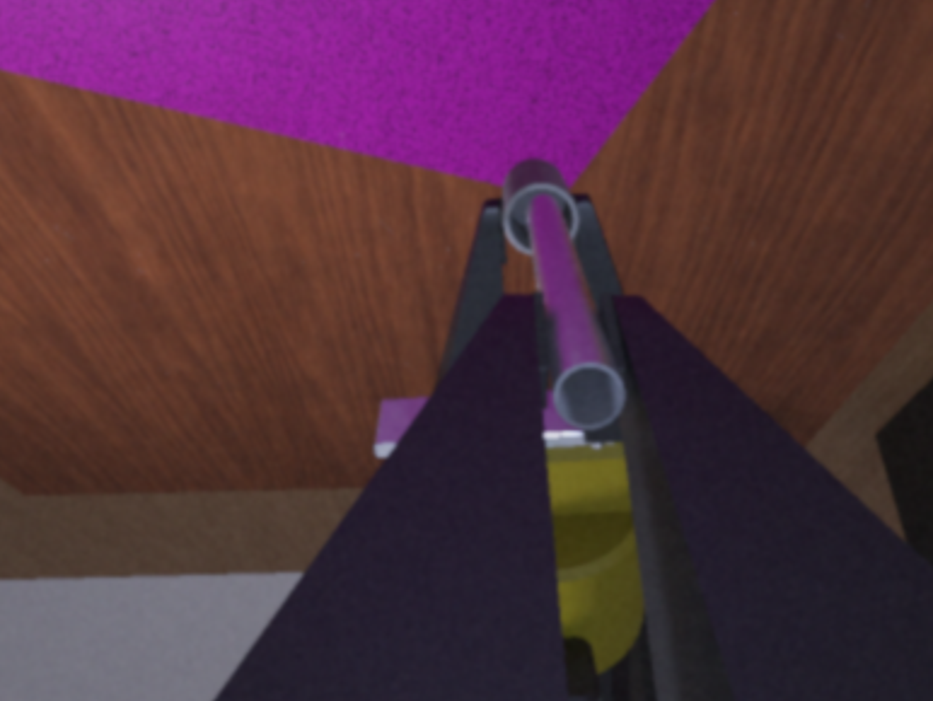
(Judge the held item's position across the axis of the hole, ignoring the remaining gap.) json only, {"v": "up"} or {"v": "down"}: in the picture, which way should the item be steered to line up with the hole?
{"v": "down"}
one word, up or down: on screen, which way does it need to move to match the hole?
down
